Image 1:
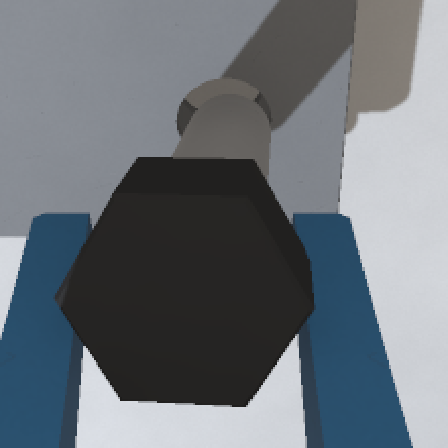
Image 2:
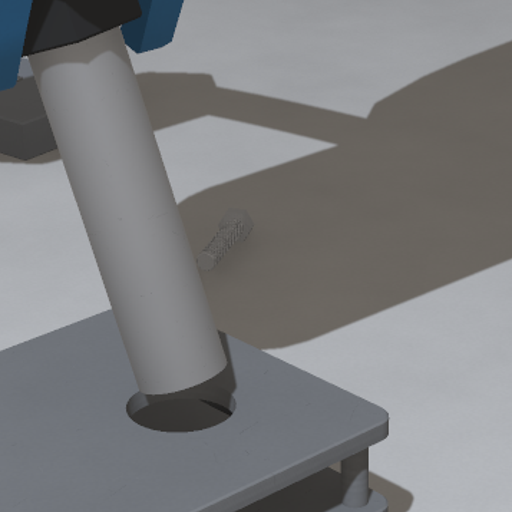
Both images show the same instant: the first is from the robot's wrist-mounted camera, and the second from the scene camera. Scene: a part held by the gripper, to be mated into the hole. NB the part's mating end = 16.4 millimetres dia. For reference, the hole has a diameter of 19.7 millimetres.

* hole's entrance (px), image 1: (223, 121)
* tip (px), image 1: (229, 133)
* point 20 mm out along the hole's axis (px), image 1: (227, 173)
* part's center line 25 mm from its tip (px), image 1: (220, 167)
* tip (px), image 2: (182, 375)
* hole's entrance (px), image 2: (181, 405)
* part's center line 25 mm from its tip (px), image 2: (140, 244)
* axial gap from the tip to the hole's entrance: 6 mm
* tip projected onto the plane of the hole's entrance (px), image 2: (184, 403)
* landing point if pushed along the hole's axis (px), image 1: (228, 120)

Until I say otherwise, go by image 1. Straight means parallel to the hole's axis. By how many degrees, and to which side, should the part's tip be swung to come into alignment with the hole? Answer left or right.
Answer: 5 degrees, left

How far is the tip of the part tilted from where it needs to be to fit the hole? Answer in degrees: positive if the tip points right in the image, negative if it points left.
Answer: +5°

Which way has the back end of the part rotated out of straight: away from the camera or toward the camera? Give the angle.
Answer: Toward the camera, 17°

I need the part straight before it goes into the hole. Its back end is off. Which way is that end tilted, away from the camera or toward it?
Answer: Toward the camera.

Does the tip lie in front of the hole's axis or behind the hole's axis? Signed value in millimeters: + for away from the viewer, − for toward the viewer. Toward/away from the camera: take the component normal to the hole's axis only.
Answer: 0
